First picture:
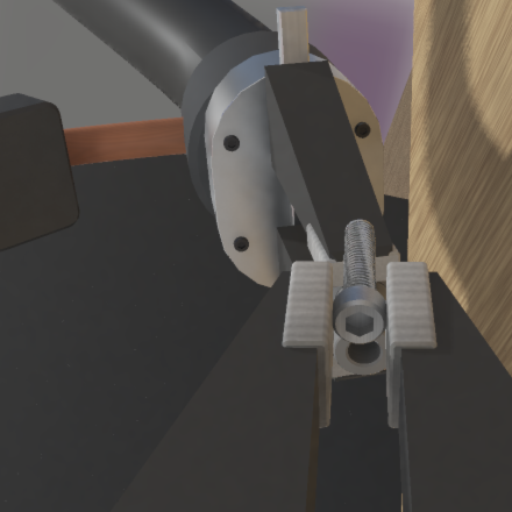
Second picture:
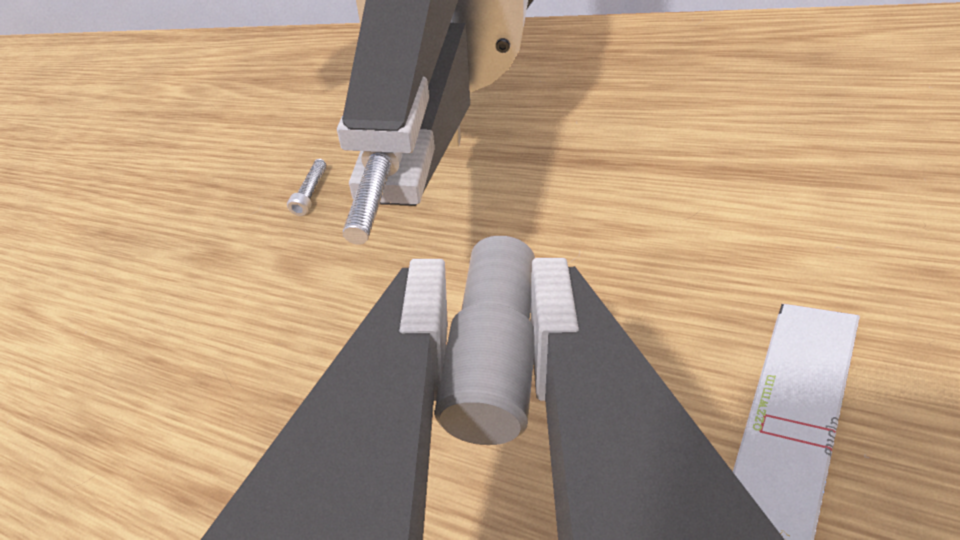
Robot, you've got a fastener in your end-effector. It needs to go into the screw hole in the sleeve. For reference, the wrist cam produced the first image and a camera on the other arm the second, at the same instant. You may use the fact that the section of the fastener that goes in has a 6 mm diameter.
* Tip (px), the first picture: (359, 231)
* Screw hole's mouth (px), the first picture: (364, 352)
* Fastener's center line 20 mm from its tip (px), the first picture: (359, 289)
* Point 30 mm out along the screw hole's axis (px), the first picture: (364, 452)
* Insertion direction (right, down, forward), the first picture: [0.02, -0.55, 0.83]
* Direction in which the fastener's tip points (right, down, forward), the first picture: [0.02, -0.55, 0.83]
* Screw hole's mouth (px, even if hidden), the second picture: (503, 257)
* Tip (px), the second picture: (355, 235)
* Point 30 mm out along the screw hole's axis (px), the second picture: (516, 166)
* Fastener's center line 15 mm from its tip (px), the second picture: (370, 190)
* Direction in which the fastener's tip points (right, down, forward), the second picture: [-0.12, 0.73, -0.67]
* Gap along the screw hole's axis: 2.8 mm
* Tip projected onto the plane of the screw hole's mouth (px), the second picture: (352, 244)
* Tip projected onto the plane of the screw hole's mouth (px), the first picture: (359, 224)

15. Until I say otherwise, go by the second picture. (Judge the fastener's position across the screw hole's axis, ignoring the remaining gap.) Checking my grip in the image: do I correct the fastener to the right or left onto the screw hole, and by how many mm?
Right, 32.1 mm

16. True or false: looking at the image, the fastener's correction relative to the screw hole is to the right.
True

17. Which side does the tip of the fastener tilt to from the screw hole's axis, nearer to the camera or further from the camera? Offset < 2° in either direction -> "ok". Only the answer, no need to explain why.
ok

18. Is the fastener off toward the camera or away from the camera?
away from the camera
